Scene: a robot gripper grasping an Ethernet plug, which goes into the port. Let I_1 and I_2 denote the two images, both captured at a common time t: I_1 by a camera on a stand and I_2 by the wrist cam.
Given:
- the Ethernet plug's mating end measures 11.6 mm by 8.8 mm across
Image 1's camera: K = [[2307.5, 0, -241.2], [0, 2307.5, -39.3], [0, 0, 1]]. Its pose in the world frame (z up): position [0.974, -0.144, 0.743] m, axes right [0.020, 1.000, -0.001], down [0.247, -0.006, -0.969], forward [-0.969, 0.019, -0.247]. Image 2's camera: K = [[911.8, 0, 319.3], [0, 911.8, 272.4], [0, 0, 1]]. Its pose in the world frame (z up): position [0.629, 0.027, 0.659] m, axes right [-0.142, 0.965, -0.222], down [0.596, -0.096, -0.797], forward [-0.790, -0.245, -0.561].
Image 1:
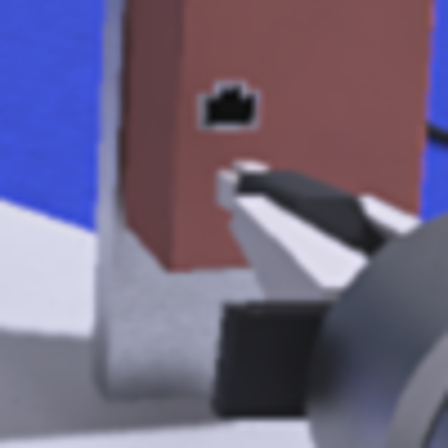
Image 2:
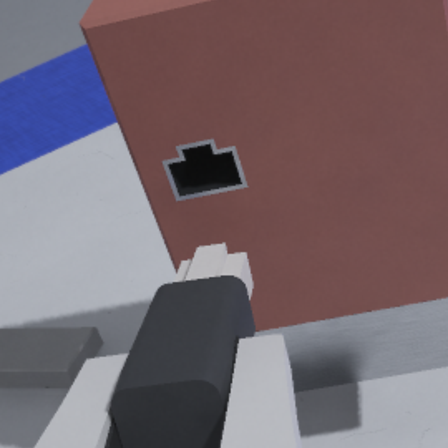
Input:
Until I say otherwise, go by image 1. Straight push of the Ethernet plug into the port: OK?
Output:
No. Swing the Ethernet plug's tail end 10° down in the image, pivoting on its leading end. Roll it 3° counterclockwise, as seen from its tail end. Move the Ethernet plug 0.6 mm right and 13.9 mm up in the image. Then slide it straight in.
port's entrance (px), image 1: (228, 110)
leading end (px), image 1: (241, 187)
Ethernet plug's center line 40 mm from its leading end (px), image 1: (316, 221)
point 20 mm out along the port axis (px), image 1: (262, 139)
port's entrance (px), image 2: (205, 174)
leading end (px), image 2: (218, 272)
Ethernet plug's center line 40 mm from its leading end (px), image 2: (179, 395)
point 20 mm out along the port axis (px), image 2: (192, 234)
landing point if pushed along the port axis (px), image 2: (223, 237)
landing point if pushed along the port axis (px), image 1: (223, 170)
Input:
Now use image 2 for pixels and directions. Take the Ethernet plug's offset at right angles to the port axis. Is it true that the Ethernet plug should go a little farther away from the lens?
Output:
No
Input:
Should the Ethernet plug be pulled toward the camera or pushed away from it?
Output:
pulled
